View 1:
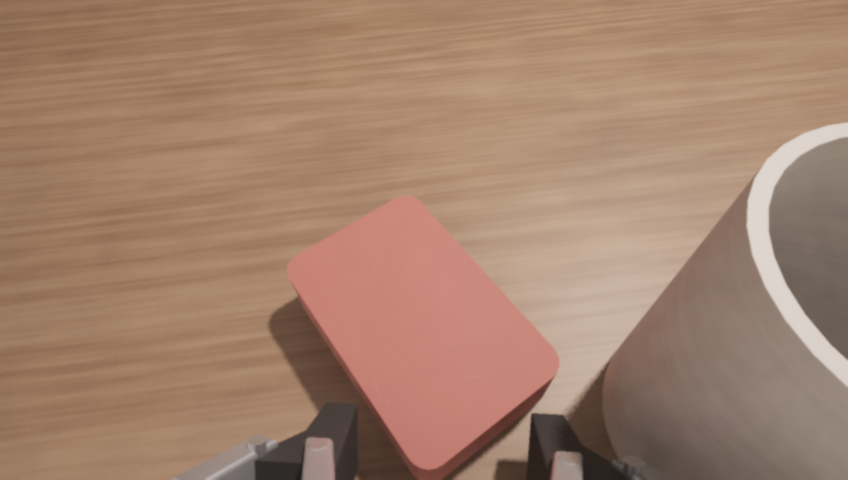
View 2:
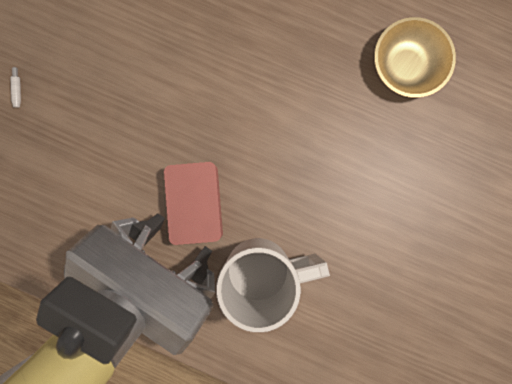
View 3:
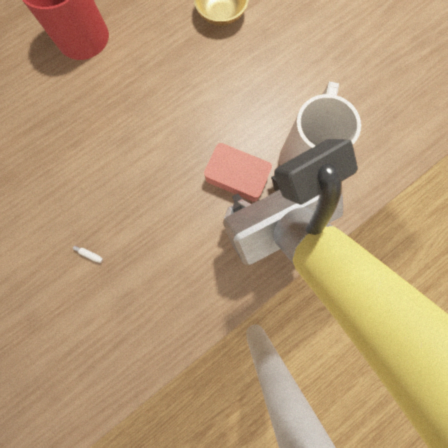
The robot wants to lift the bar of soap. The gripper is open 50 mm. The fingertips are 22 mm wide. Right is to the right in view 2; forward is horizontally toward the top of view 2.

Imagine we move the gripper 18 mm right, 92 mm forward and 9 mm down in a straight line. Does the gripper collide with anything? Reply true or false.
true
